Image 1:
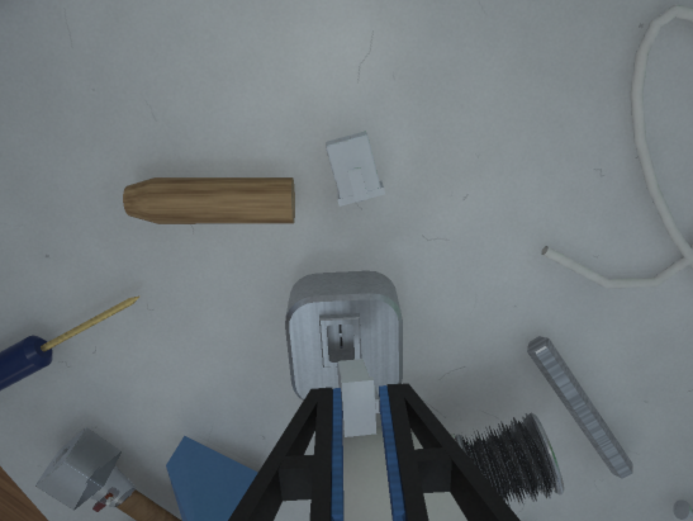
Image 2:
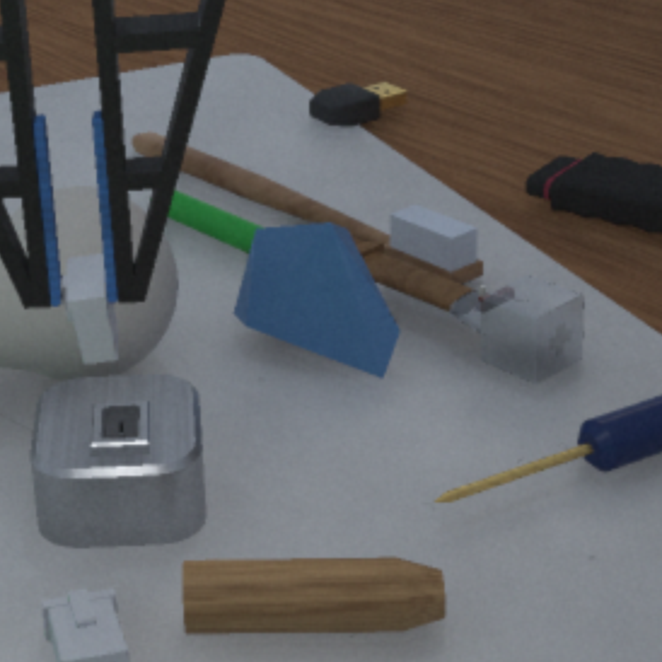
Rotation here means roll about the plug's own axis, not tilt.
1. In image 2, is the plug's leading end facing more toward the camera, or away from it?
Away

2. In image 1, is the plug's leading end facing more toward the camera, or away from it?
Away

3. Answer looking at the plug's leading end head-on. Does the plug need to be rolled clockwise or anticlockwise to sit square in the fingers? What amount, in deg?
0.6° anticlockwise
